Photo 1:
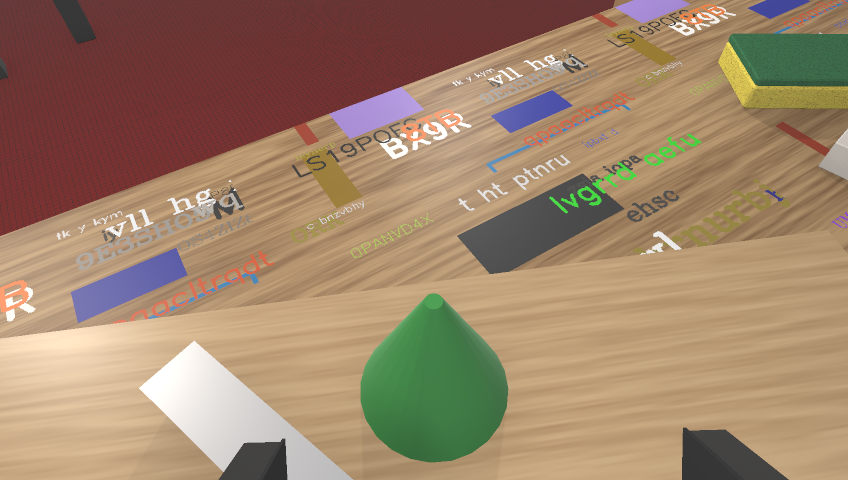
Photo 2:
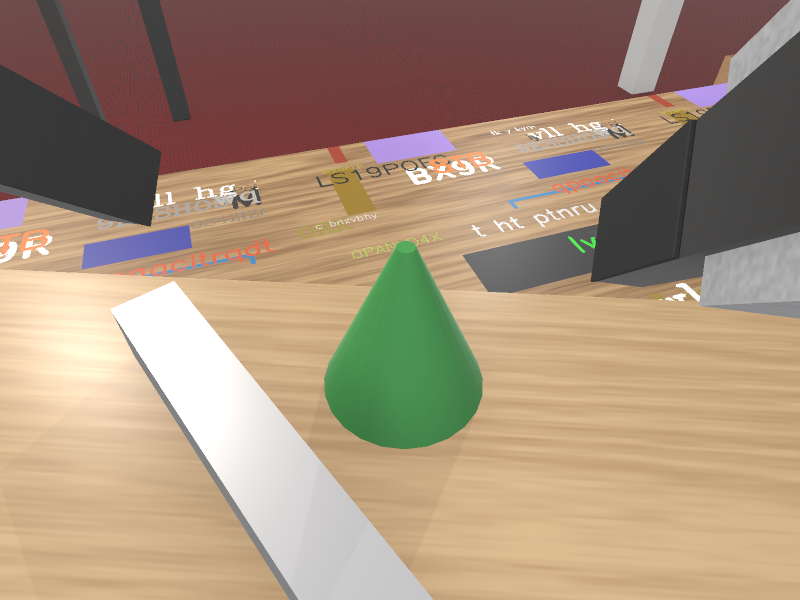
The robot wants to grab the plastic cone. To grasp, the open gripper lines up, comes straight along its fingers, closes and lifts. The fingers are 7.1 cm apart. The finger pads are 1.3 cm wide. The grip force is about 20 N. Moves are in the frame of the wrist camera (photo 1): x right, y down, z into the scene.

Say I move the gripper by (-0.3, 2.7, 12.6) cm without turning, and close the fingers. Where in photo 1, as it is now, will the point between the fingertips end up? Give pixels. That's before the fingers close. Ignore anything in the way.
(444, 403)

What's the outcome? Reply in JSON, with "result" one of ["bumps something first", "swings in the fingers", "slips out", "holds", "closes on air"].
{"result": "slips out"}

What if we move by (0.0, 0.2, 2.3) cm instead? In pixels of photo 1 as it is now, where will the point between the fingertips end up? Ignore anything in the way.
(472, 432)

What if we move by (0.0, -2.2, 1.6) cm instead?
(476, 328)

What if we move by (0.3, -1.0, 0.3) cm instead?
(497, 402)

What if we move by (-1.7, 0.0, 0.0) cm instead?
(390, 466)
